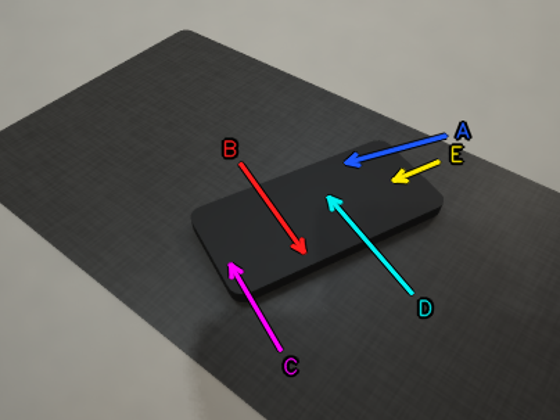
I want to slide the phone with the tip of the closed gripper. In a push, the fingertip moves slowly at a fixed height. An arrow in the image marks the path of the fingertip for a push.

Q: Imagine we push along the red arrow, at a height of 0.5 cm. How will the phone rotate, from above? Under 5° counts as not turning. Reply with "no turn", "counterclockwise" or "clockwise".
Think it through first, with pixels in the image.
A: The push goes from (240, 164) to (303, 251).
In the image, it goes mostly down.
The center of mass is at (318, 211).
The push's line passes left of the center of mass.
Pushing down, left of the center of mass, turns it counterclockwise.
Answer: counterclockwise
